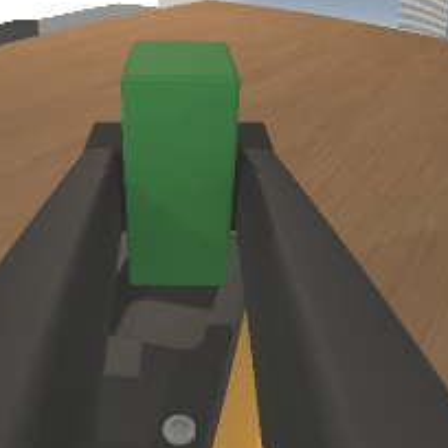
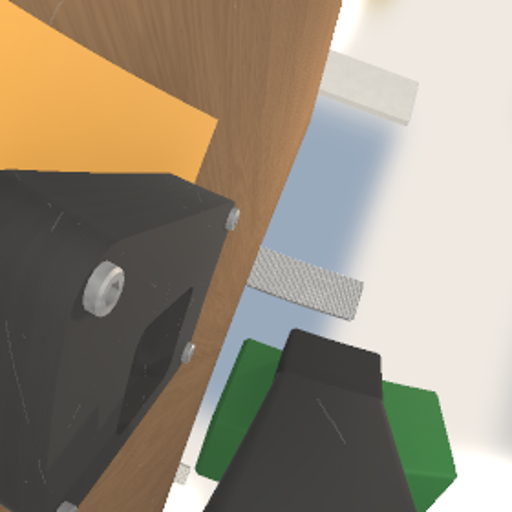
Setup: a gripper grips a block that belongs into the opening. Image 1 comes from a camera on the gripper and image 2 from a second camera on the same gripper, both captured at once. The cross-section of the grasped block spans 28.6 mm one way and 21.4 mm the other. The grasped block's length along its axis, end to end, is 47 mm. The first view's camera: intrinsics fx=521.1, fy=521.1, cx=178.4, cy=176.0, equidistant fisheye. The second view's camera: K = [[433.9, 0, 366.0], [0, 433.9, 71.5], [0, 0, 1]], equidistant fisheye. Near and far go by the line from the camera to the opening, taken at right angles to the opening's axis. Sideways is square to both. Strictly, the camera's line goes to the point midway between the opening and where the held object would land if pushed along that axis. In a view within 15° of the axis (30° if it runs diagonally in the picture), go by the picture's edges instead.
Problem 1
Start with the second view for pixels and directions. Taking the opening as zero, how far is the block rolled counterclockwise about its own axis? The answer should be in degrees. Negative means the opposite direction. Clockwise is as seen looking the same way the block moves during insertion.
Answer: 14.1
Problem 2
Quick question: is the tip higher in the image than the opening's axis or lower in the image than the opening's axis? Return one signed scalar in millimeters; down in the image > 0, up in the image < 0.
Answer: 4.1
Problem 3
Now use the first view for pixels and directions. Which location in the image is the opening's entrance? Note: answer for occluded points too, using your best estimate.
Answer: (161, 294)
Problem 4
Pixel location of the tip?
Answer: (177, 250)
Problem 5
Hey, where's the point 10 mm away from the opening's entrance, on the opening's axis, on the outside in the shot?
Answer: (160, 264)
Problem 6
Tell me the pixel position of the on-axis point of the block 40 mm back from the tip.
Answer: (180, 90)
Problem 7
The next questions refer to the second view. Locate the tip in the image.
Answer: (219, 403)
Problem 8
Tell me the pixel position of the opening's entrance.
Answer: (156, 357)
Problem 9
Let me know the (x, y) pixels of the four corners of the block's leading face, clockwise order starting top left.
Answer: (244, 339), (225, 392), (194, 469), (211, 418)
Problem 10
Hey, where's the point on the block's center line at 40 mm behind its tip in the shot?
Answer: (397, 453)
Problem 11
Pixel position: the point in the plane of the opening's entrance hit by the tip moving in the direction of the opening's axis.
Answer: (151, 374)
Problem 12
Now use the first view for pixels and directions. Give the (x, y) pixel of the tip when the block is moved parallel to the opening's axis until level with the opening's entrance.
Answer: (178, 298)
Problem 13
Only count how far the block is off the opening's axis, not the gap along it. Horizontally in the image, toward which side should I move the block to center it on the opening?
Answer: The left.
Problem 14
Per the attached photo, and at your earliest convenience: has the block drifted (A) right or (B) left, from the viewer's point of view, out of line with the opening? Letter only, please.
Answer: A
